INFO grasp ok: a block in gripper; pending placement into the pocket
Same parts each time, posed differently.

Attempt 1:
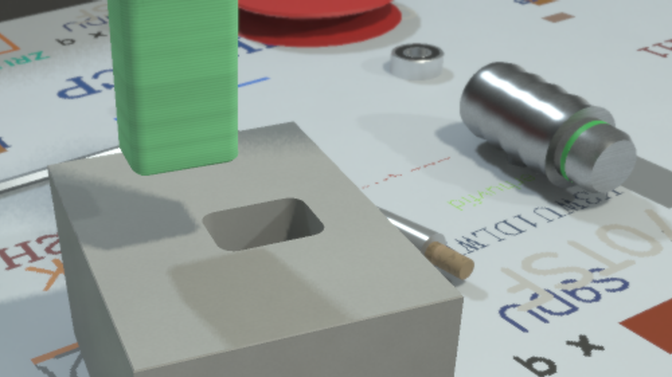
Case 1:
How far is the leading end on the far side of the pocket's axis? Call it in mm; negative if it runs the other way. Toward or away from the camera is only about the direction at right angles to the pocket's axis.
-3.5
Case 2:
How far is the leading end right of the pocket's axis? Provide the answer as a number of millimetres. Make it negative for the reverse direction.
-17.9
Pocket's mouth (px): [262, 223]
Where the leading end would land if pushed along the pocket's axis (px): [184, 235]

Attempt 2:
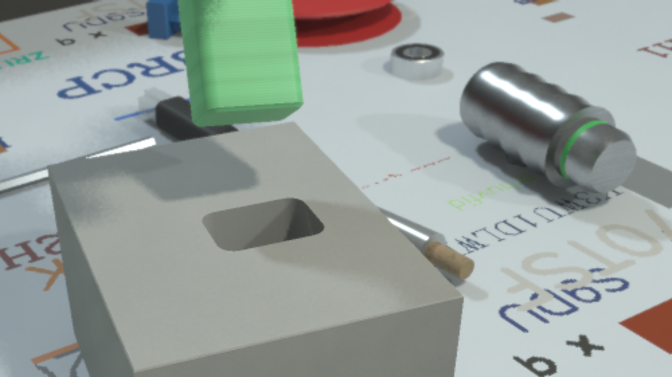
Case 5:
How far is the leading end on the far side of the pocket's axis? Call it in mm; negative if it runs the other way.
13.6
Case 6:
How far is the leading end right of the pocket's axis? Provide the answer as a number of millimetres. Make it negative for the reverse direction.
-2.8
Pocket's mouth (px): [262, 223]
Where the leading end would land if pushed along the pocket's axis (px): [250, 195]

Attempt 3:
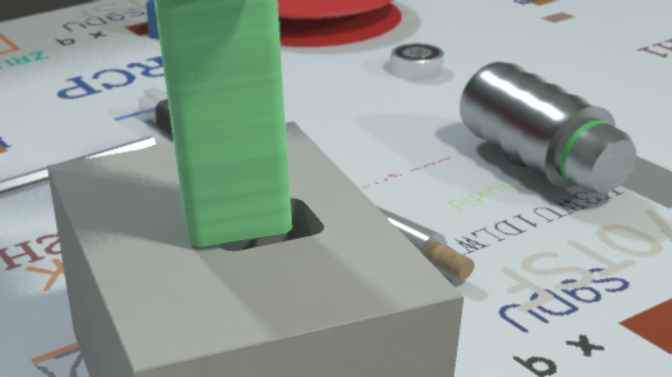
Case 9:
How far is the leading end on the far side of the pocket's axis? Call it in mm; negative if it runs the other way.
-2.1
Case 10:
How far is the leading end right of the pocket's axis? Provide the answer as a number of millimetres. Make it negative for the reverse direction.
-5.7
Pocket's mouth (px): [262, 223]
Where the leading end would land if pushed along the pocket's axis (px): [237, 228]

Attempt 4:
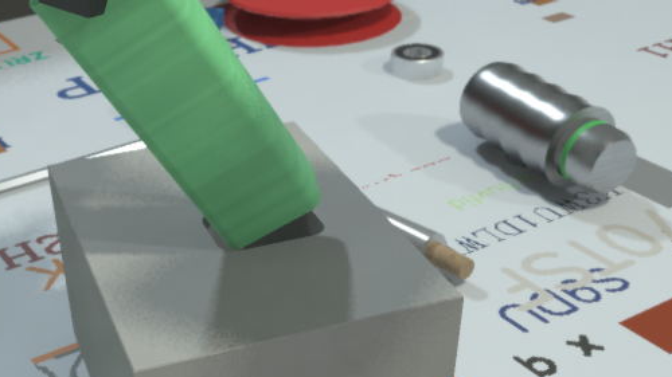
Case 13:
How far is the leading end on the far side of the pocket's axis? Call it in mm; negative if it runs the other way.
-4.6
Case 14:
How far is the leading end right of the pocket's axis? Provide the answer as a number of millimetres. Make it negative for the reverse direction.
2.4
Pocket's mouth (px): [262, 223]
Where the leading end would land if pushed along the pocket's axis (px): [273, 233]

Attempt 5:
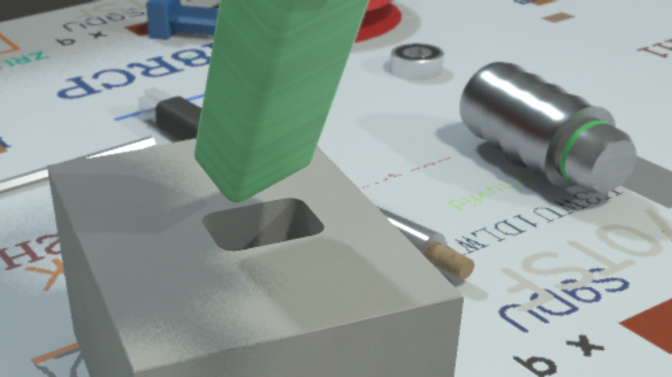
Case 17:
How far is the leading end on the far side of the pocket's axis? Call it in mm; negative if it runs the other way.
0.4
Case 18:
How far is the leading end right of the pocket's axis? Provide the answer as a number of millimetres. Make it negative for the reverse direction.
-1.8
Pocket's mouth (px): [262, 223]
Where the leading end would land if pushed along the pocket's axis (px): [254, 222]

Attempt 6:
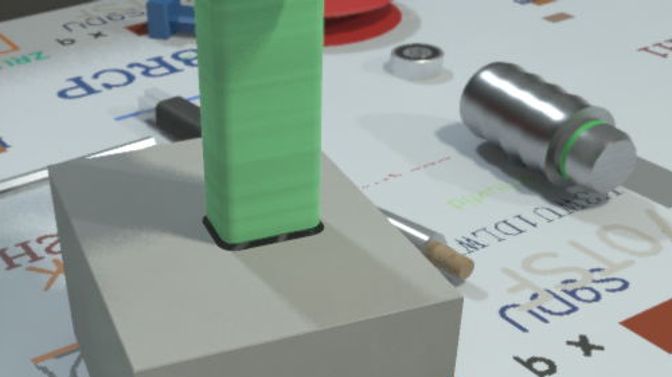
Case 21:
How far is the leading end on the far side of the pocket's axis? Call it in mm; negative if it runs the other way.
-0.1
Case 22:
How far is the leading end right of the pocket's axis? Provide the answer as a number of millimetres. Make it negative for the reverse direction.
0.0
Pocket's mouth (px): [262, 223]
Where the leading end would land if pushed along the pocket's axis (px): [262, 223]

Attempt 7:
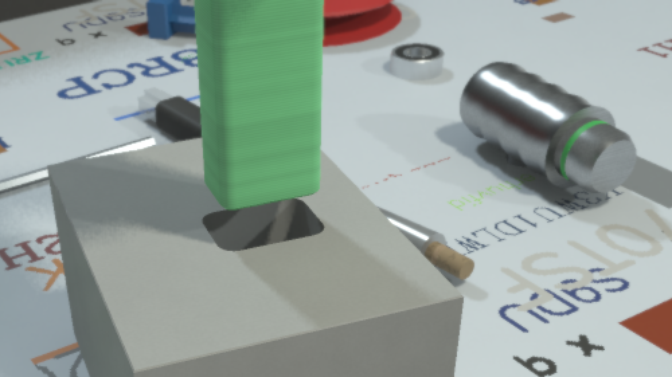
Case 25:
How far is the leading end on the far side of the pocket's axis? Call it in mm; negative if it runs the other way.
0.0
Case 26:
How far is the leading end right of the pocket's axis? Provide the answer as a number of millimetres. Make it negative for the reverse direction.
0.0
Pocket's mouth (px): [262, 223]
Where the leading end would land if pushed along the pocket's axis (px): [262, 223]

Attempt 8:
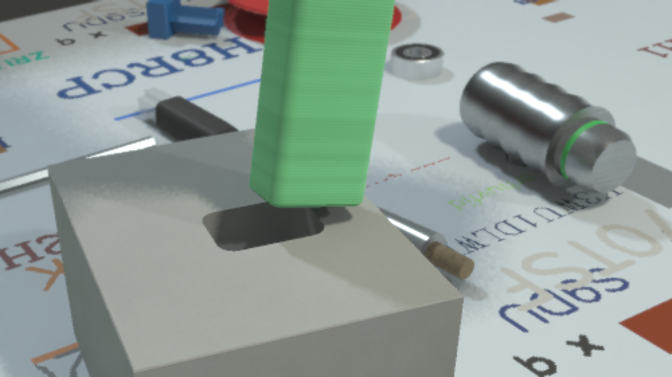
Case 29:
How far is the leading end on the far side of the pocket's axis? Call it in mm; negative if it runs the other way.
2.8
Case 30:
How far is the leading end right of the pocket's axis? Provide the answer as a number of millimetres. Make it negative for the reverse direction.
9.7
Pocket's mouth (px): [262, 223]
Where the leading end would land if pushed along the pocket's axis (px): [304, 216]
